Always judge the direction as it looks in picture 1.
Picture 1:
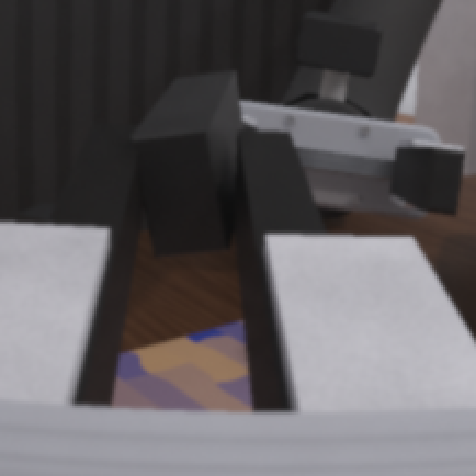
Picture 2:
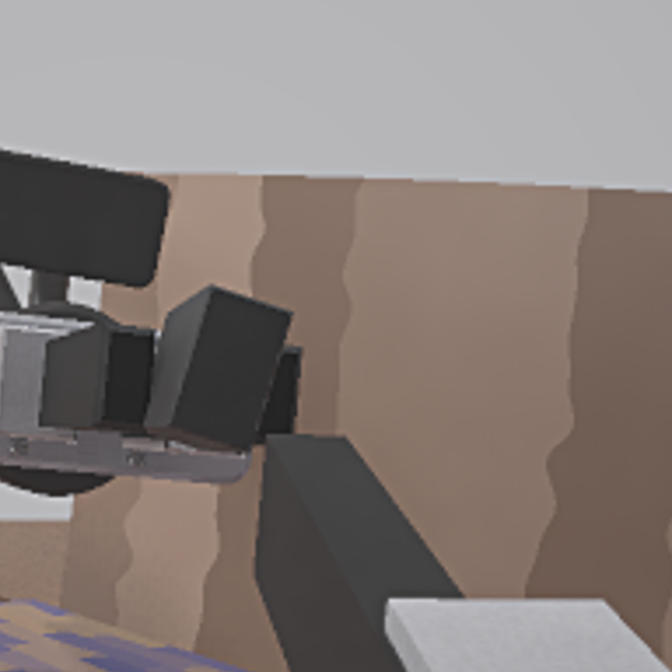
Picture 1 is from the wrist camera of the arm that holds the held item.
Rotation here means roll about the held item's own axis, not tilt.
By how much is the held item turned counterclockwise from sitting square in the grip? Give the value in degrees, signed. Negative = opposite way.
12
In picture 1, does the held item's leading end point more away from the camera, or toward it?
Away
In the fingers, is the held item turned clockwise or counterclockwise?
Counterclockwise
